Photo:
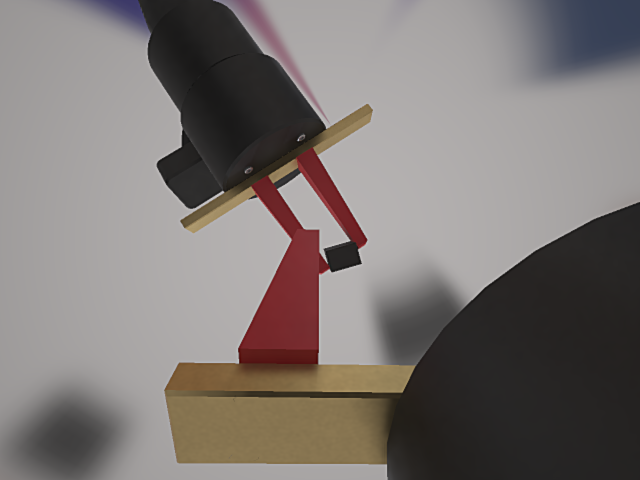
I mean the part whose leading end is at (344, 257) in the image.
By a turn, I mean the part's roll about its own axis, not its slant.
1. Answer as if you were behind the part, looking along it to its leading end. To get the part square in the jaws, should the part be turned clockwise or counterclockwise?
clockwise
